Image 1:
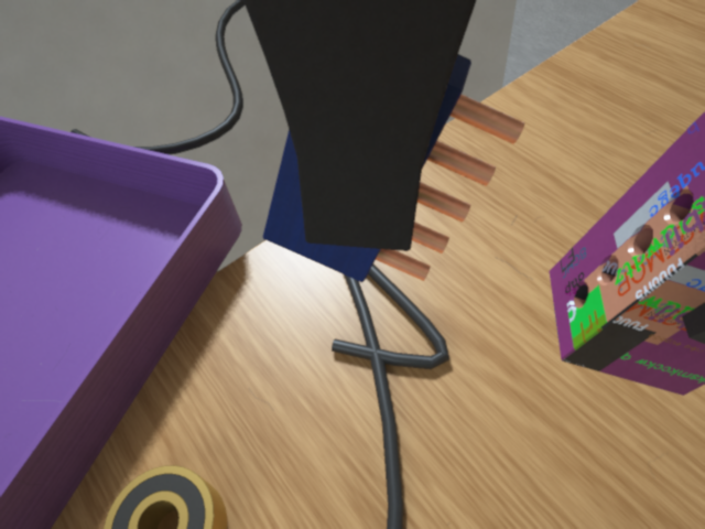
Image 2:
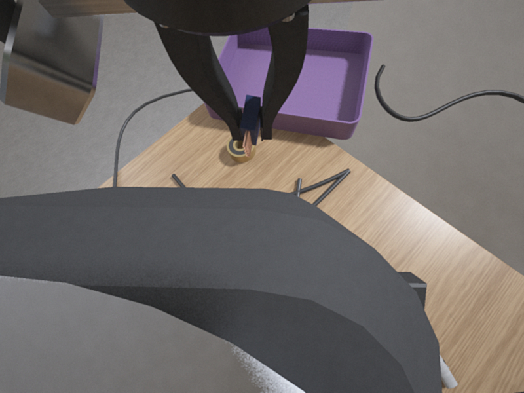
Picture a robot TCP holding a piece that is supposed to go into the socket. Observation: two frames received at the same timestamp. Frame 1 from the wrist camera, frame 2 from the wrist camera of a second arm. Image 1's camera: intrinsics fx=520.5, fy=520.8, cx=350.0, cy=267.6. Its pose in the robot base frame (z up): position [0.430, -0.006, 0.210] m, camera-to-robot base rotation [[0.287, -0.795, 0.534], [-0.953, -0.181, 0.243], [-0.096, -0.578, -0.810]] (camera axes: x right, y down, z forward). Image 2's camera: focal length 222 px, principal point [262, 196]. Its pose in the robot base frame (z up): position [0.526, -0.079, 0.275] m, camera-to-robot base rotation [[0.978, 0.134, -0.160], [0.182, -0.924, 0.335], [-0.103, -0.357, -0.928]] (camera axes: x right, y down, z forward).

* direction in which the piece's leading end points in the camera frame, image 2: [-0.18, 0.98, 0.01]
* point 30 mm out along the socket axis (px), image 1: [466, 184]
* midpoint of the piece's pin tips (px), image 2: [246, 152]
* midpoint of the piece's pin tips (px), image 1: [466, 213]
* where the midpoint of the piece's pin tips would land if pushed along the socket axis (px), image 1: [618, 261]
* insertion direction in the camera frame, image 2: [-0.01, 1.00, 0.00]
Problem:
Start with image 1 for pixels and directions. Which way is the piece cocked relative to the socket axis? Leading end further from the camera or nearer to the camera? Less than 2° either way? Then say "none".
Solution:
nearer
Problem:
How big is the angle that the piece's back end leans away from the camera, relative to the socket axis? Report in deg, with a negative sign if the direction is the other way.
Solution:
7
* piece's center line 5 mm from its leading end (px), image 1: [437, 200]
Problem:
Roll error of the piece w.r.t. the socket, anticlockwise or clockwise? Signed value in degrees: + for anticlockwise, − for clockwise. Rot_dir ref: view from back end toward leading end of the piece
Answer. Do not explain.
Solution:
2
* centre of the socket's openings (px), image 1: [640, 240]
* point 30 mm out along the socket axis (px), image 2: [246, 146]
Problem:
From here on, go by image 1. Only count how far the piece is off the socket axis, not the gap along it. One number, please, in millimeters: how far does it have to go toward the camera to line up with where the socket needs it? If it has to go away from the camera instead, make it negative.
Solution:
+3.3 mm
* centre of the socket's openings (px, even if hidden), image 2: [245, 192]
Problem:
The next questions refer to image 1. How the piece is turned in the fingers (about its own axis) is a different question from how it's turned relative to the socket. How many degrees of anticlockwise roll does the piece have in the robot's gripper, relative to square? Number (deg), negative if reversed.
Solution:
3
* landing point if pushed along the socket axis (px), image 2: [246, 192]
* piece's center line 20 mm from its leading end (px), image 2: [251, 123]
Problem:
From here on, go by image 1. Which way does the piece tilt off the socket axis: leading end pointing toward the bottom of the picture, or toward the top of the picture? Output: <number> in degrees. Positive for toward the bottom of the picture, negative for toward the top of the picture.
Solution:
6
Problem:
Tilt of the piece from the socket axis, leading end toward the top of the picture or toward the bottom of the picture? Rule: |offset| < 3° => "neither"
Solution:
down
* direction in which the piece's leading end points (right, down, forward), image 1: [0.91, 0.40, 0.02]
